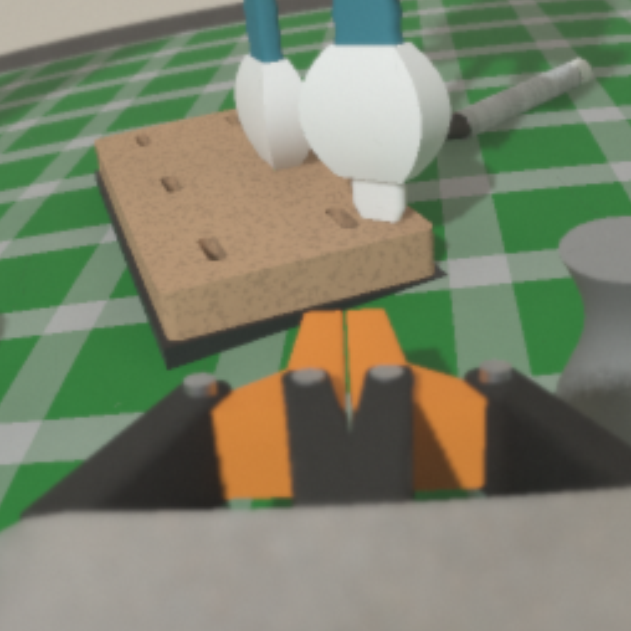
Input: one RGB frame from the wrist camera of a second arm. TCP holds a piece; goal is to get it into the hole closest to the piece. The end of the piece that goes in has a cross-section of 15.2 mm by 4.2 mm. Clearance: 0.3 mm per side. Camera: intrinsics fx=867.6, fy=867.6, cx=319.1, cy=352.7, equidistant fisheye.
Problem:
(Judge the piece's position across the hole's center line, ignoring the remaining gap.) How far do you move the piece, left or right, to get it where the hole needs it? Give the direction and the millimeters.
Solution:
9.8 mm left

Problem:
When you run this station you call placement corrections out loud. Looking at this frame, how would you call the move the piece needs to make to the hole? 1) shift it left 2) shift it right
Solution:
1

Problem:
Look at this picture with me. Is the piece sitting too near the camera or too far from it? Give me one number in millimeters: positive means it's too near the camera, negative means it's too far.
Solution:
+3.1 mm

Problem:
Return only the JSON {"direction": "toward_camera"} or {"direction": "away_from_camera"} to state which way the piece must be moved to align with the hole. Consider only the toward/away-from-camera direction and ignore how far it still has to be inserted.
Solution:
{"direction": "away_from_camera"}

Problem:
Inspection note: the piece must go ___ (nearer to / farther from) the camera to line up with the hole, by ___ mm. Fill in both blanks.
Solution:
Farther from, 3.1 mm

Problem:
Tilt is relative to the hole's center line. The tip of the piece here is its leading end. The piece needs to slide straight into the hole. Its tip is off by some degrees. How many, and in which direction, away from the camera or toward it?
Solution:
5 degrees, toward the camera.

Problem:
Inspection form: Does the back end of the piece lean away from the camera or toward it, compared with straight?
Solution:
The back end leans 5° away from the camera.

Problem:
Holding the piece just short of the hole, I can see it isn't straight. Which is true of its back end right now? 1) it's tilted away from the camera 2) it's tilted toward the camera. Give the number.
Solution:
1

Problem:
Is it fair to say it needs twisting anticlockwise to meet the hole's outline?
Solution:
No

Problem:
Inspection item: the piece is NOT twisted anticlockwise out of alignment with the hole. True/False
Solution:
False
